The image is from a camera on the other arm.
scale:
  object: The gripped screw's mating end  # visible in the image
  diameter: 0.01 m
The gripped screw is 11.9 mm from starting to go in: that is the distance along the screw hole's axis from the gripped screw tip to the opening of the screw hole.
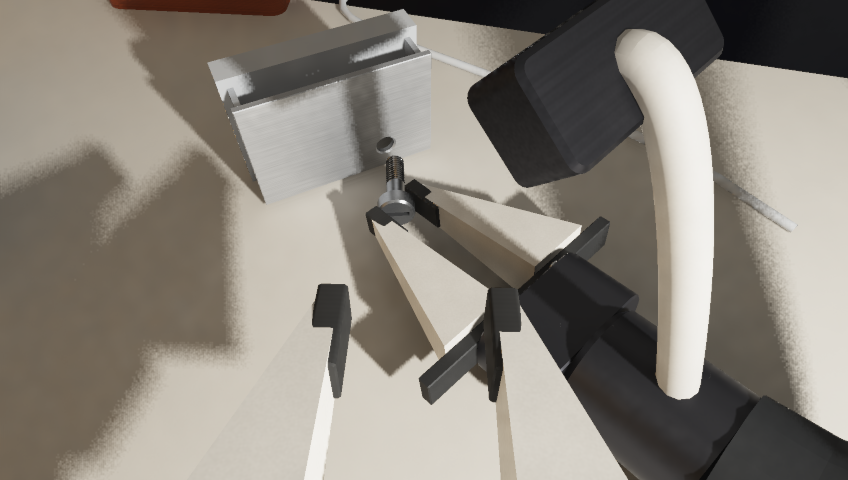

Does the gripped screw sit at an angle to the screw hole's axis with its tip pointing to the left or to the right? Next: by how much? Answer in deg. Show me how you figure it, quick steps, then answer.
Tip at (394,161)
30 mm back along its center line: (396,200)
If it were straight, that would be at (418,199)
The difference has a component of 19.1 px to the left
At about 1.93 px/mm, that's 19.1 / 1.93 = 9.9 mm
Its tail end leans asin(9.9 / 30) = 19° that way, so its tip points to the right
=> right, 19°
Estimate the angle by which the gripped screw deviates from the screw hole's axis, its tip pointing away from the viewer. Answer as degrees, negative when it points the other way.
+12
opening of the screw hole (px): (385,145)
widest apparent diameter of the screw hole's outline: 19 px
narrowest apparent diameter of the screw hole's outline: 13 px
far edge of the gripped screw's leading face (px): (397,167)
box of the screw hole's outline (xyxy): [377, 137, 394, 152]
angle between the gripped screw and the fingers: 40°
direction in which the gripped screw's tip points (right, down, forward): [-0.06, -0.77, 0.64]
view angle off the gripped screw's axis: 42°
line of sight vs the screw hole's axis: 48°
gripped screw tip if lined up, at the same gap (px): (394,159)
